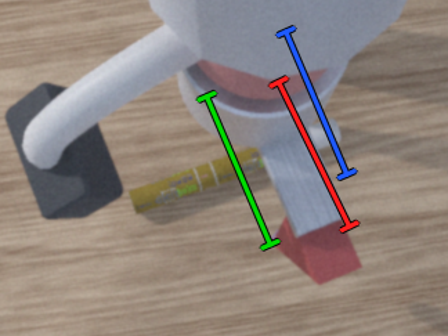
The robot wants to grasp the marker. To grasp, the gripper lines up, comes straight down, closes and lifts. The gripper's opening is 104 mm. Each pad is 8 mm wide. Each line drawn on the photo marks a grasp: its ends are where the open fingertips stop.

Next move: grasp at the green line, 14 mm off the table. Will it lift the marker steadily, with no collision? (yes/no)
no
